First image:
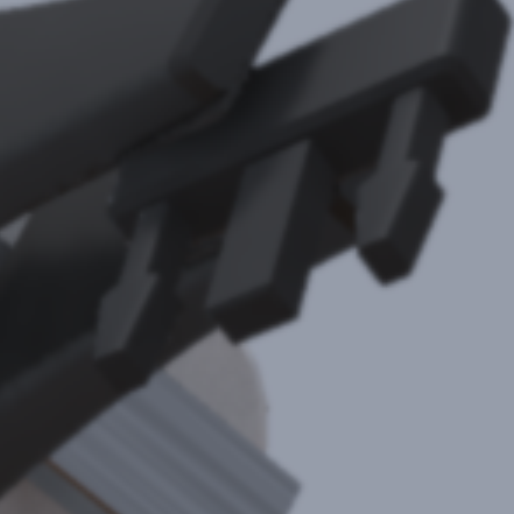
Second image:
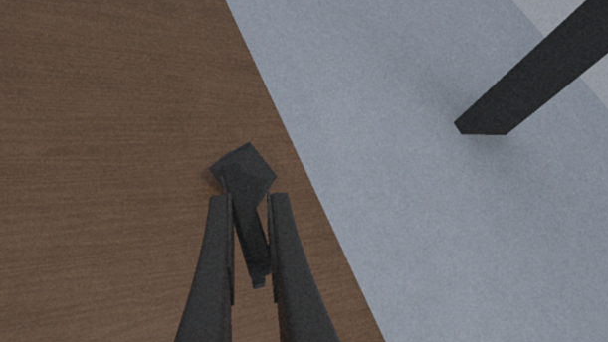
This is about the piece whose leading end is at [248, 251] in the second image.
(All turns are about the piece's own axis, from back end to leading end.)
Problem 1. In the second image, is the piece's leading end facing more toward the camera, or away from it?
away
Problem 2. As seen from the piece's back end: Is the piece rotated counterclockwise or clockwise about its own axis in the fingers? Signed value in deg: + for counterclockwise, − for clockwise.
+13.4
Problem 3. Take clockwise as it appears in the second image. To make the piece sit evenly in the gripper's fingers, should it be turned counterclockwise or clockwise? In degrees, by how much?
13.4° clockwise
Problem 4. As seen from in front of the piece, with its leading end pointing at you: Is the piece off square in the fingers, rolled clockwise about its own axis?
yes
